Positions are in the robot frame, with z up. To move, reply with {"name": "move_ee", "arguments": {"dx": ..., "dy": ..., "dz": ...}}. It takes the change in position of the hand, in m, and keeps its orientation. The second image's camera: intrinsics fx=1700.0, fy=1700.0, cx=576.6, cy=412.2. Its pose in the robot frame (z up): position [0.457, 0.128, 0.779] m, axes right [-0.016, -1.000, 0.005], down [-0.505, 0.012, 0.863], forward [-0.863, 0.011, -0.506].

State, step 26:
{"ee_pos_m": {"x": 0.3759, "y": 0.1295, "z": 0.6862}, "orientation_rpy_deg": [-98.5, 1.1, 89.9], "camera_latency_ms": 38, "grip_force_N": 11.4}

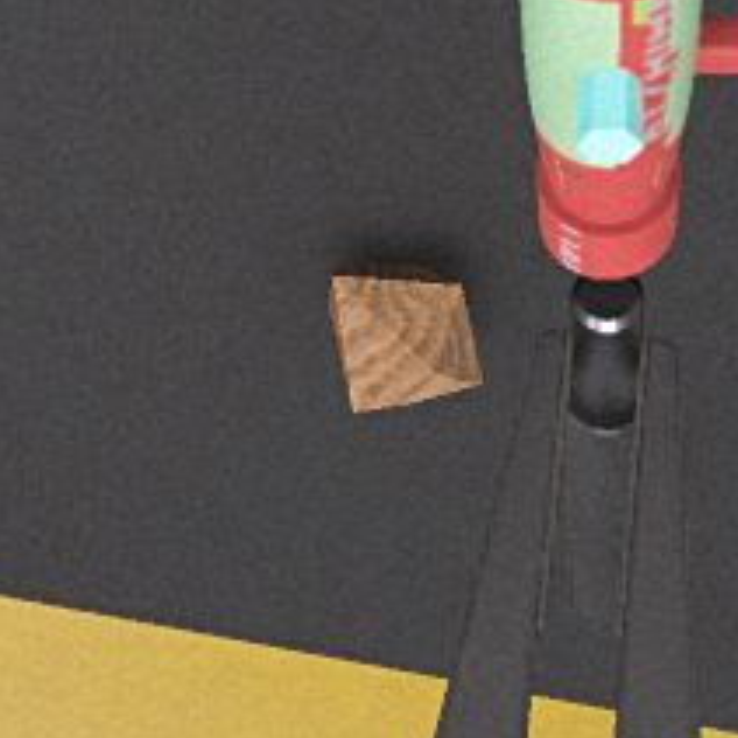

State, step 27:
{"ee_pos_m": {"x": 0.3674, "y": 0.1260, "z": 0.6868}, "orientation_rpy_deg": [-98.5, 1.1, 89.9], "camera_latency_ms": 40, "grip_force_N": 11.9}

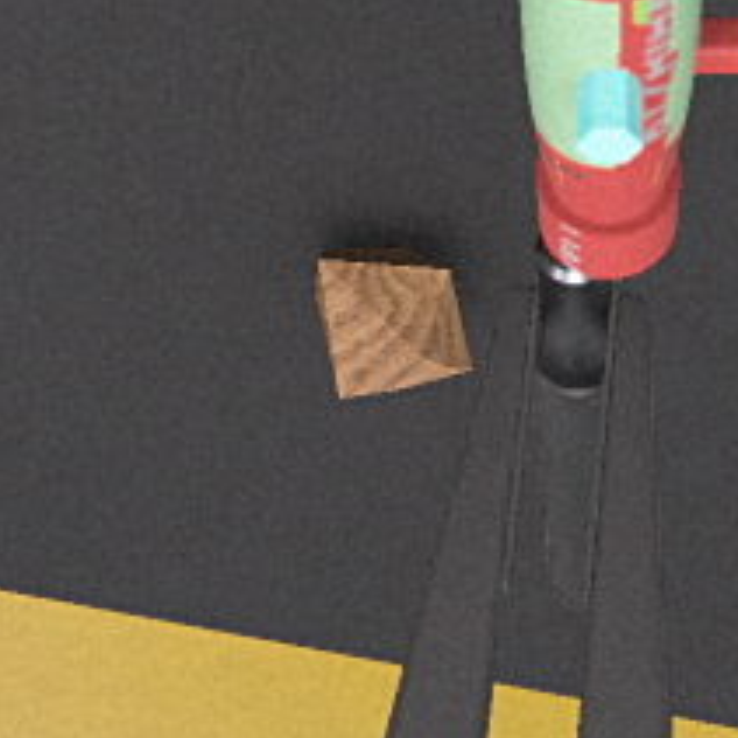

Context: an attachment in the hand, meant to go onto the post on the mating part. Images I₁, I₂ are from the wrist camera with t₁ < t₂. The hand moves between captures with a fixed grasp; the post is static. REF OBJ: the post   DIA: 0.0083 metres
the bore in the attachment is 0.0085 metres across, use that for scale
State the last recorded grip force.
11.9 N

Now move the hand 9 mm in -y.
{"name": "move_ee", "arguments": {"dx": 0.0000, "dy": -0.0090, "dz": 0.0000}}

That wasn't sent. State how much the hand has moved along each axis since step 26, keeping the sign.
{"x": -0.0085, "y": -0.0035, "z": 0.0006}
